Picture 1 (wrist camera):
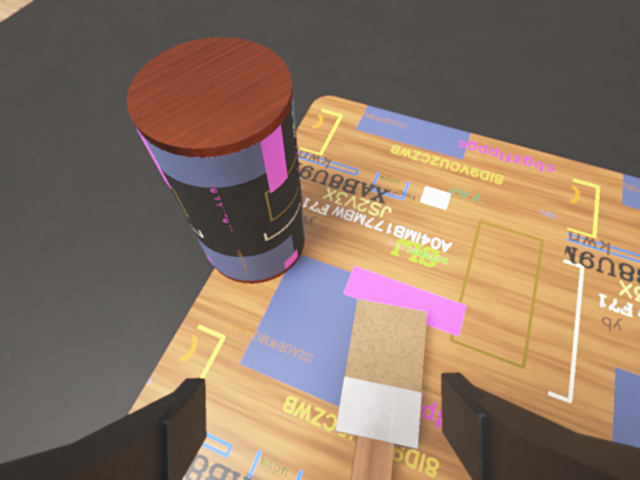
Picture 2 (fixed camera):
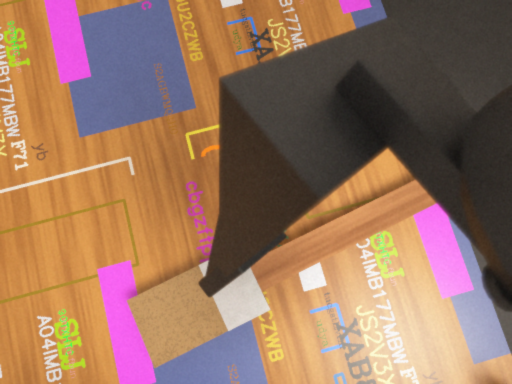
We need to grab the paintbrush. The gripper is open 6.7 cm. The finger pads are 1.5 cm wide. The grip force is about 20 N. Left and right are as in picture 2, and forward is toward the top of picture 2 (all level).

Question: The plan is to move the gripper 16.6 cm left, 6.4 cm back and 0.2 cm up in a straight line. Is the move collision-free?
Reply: Yes
